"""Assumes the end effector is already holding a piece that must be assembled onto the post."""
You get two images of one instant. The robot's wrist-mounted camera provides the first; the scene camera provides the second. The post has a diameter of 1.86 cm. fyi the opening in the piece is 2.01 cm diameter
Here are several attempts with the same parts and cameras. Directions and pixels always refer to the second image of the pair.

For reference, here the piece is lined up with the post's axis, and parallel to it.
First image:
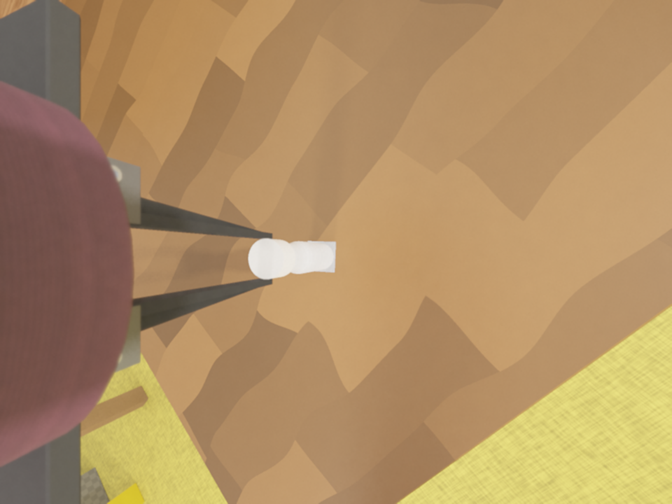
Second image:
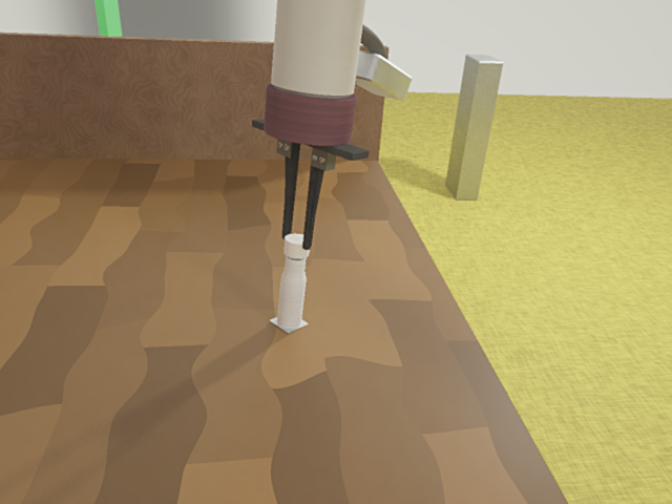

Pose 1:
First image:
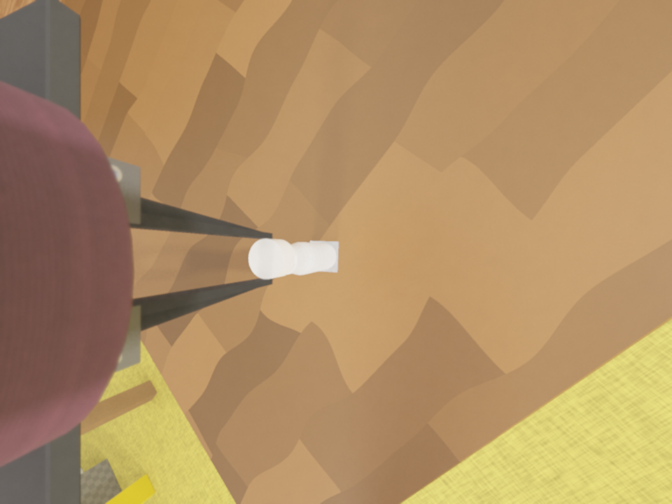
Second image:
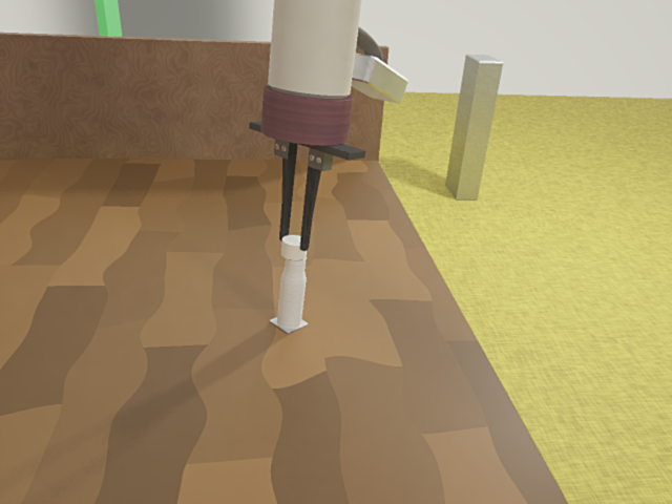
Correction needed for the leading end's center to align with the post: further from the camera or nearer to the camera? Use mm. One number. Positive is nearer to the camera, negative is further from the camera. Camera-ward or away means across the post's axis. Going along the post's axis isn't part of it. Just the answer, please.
-0.3

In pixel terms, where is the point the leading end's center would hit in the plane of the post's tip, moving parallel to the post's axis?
(293, 256)

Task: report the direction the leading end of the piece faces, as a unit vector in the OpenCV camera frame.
[-0.12, 0.90, 0.41]

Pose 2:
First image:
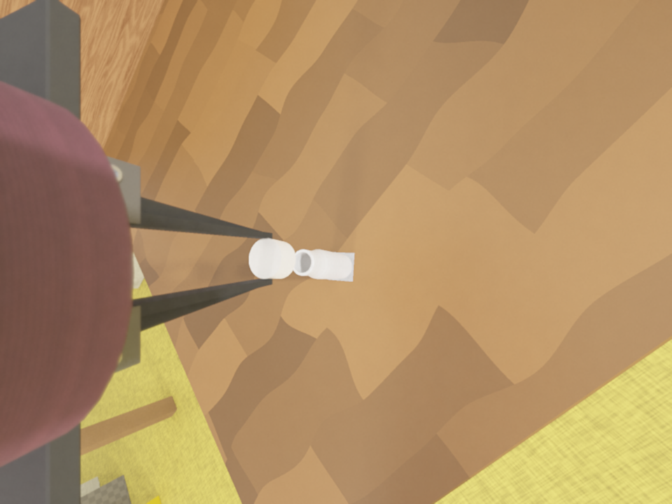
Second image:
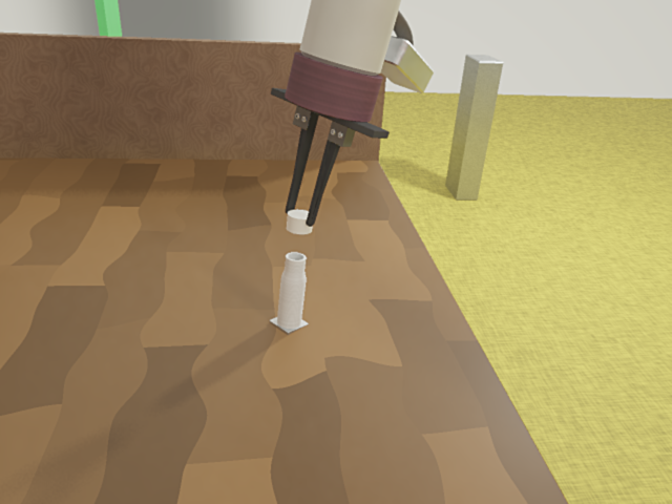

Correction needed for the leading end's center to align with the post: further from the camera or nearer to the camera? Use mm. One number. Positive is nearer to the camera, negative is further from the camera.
0.3

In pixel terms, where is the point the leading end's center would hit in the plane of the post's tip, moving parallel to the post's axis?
(296, 256)

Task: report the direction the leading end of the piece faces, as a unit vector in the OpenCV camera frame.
[-0.12, 0.90, 0.41]

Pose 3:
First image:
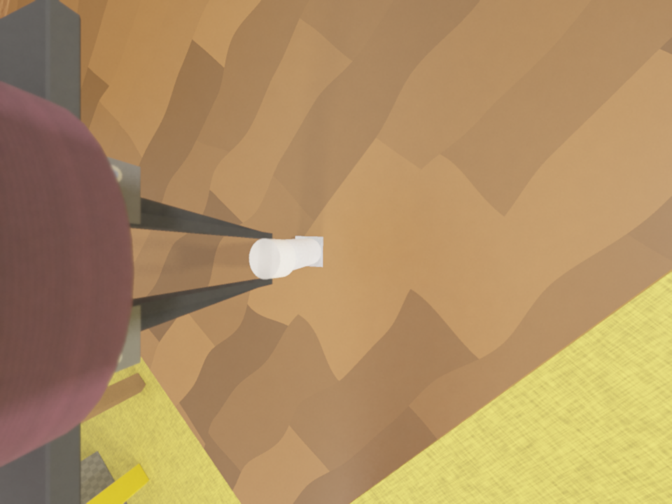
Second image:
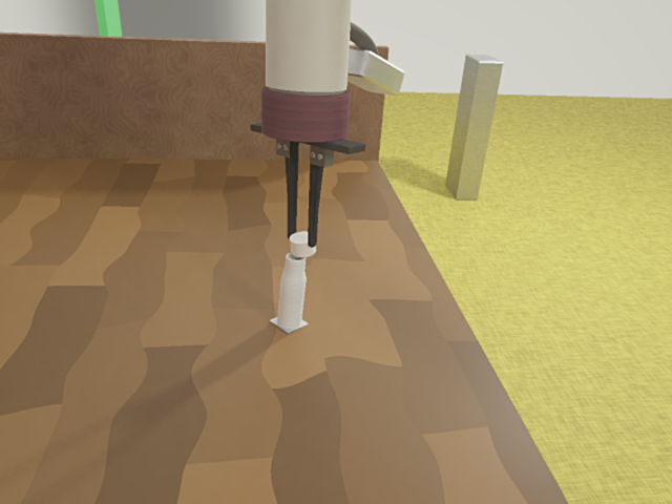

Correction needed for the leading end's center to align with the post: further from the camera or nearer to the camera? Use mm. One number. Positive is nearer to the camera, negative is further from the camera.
8.2

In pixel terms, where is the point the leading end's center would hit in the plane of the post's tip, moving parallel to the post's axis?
(303, 253)

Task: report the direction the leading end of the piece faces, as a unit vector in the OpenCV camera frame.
[0.05, 0.86, 0.50]

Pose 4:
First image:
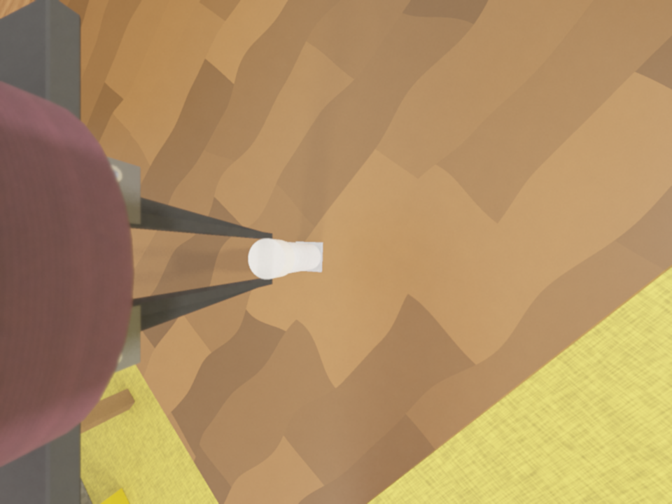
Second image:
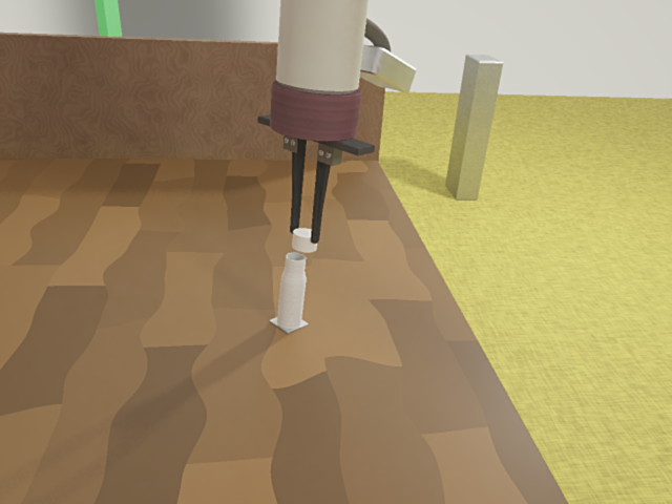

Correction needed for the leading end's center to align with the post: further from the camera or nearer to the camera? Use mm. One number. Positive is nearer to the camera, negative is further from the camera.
7.6

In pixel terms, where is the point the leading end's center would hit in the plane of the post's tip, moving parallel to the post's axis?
(303, 253)

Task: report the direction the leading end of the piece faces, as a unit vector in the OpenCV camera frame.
[-0.15, 0.91, 0.38]
